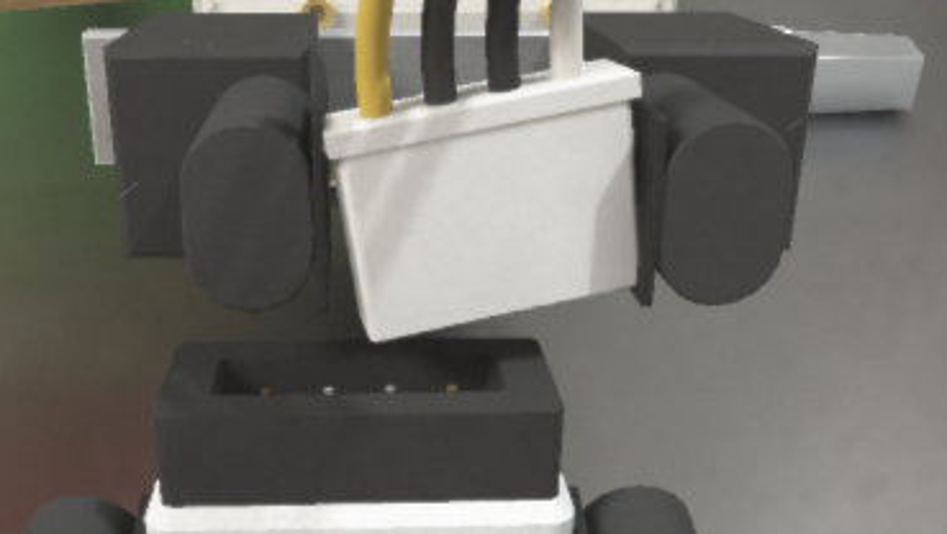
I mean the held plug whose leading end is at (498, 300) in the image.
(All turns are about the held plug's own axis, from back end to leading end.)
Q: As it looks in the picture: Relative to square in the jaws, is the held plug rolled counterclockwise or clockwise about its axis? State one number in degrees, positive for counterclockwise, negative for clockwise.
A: 9
